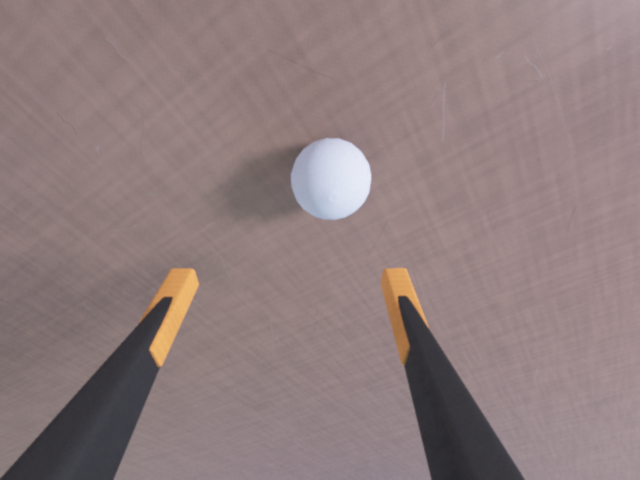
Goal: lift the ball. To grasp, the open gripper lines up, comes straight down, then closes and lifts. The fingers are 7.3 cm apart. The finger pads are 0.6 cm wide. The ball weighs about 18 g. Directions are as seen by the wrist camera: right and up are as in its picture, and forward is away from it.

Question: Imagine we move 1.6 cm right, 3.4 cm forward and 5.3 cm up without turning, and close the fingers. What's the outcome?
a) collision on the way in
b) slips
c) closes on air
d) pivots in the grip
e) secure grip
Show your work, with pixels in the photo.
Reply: Open fingertips: (255, 165) and (398, 165)
Their height above the table: 0.7 cm
Way in: clear.
The fingers overlap it by 3.1 cm from their tips.
Width at the pads: 3.7 cm
Once gripped, the pads press on it head-on.
Weight: about 18 g
Center of mass: (330, 180), 0.3 cm horizontally from the middle of where it's gripped
The pads can hold that.
Answer: e

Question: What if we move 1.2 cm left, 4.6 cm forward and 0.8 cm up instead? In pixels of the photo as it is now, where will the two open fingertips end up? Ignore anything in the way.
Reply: (209, 251) and (342, 251)

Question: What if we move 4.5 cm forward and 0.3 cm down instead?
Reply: (231, 272) and (364, 272)
